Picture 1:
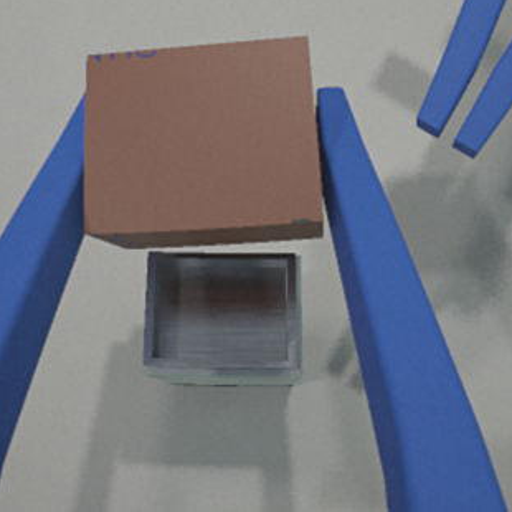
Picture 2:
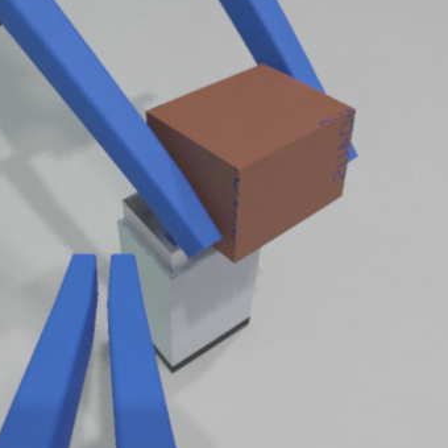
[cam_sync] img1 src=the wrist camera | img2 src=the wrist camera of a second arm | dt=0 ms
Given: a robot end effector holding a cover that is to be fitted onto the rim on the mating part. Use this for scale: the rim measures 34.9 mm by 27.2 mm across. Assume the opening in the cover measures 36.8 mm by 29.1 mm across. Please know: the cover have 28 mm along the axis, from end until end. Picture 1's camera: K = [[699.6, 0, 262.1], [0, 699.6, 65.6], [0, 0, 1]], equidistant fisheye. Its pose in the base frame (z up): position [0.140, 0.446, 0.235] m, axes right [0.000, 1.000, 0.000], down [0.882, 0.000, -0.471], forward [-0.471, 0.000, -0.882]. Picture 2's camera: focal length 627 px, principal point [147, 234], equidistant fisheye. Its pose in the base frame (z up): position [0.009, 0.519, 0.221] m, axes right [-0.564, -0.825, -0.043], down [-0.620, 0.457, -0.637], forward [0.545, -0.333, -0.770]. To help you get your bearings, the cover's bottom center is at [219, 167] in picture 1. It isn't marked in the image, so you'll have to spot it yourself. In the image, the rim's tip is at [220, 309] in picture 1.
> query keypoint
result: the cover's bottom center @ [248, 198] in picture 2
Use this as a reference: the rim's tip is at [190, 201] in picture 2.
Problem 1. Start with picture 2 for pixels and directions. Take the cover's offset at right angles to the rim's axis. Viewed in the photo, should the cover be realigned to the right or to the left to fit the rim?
Left
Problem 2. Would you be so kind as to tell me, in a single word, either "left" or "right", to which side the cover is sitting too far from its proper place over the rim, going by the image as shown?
right
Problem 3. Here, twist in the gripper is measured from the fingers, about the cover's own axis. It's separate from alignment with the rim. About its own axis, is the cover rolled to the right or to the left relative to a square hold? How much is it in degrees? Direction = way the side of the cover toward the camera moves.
Right, 3°
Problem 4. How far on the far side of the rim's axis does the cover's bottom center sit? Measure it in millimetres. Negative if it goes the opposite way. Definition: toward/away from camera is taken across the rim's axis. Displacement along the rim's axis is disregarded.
-20
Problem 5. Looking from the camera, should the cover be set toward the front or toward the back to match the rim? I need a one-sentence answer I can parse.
It should be set toward the back.
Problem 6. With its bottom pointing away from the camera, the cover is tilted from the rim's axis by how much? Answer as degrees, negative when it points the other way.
-9
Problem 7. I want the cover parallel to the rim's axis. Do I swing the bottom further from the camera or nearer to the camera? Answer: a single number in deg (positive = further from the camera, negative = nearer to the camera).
9
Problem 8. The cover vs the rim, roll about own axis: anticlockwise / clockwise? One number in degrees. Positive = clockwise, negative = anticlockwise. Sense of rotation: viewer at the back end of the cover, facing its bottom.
-3
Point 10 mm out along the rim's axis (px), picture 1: [217, 302]
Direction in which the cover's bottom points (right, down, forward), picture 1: [0.08, 0.34, 0.94]
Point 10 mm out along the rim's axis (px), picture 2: [191, 179]
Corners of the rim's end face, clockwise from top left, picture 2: [121, 199], [207, 155], [259, 202], [171, 253]
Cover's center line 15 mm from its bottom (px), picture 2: [250, 151]
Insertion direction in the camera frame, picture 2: [0.04, 0.64, 0.77]
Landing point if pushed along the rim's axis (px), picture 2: [241, 254]
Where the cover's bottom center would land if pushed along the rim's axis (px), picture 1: [225, 201]
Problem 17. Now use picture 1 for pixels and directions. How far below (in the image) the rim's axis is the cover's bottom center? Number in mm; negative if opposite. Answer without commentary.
-26
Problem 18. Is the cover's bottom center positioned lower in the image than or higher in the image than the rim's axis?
Higher
